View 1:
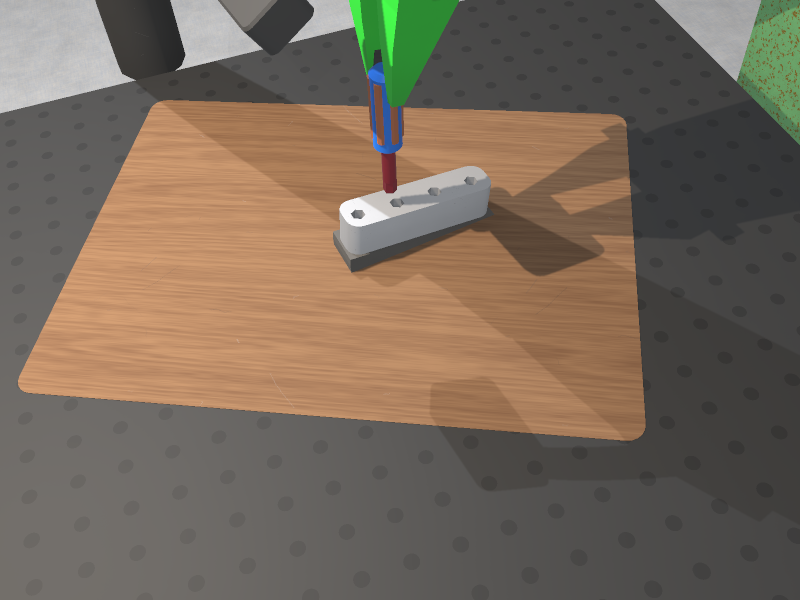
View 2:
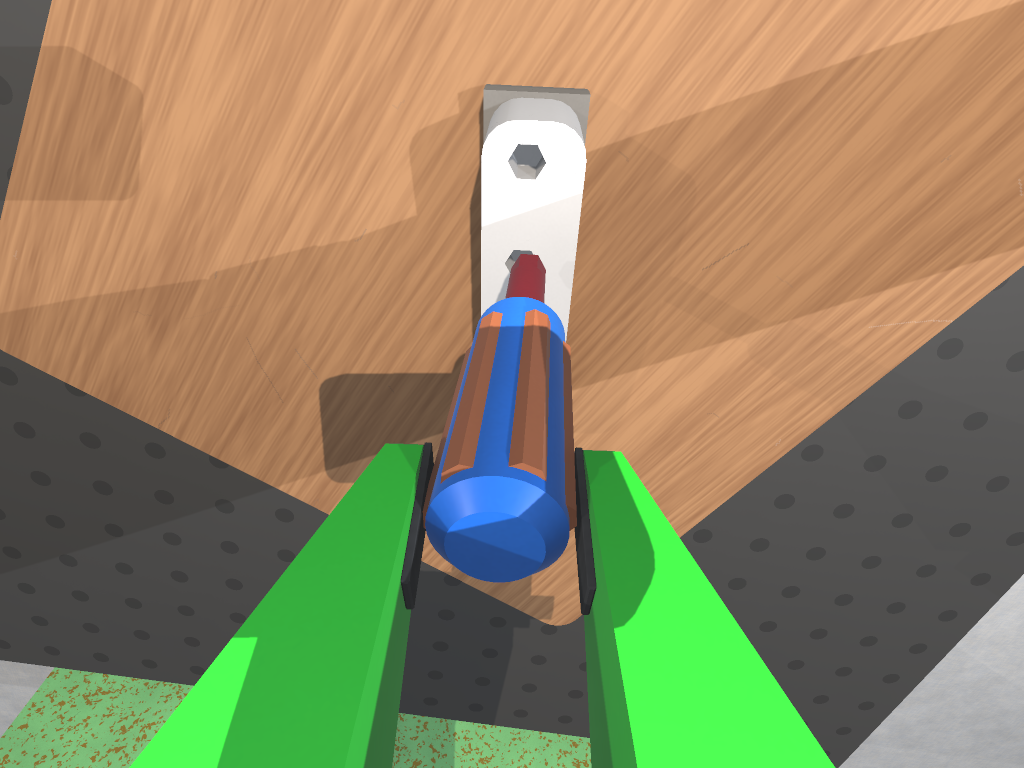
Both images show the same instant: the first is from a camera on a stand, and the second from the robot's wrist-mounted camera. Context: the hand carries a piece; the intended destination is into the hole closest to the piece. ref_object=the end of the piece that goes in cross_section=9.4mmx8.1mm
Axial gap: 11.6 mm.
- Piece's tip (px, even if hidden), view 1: (390, 189)
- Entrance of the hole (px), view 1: (396, 202)
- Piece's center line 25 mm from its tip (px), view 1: (388, 162)
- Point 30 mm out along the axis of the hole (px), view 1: (398, 168)
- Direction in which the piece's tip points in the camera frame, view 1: [0.03, 0.61, 0.79]
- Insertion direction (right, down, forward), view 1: [-0.04, 0.67, 0.74]
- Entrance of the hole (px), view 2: (521, 264)
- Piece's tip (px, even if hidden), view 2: (528, 268)
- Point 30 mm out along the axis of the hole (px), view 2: (518, 317)
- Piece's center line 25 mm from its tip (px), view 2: (524, 306)
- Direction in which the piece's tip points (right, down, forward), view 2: [0.07, -0.53, 0.84]
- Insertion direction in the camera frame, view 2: [0.04, -0.61, 0.79]
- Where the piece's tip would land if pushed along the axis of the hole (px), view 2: (529, 250)
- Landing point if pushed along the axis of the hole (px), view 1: (389, 202)
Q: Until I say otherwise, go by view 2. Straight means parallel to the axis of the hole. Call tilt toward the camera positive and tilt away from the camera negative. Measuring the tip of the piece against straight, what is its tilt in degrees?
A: -5°
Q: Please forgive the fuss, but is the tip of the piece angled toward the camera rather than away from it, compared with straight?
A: No
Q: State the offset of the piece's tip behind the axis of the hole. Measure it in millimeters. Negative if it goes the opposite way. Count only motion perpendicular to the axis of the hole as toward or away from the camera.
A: -4.6
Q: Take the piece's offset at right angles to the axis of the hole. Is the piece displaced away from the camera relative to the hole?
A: No
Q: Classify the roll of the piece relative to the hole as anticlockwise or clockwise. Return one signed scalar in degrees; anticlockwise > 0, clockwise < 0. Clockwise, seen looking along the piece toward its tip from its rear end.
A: 0
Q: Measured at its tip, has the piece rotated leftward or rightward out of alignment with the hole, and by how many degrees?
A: Rightward, 2°
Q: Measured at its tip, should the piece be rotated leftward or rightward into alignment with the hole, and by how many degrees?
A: Leftward, 2°
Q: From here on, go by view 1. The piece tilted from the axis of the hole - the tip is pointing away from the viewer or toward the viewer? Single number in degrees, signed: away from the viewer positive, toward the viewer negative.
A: 4
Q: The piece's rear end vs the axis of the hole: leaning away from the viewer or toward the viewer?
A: Toward
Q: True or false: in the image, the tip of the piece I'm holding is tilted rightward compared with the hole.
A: True
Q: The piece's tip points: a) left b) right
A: b
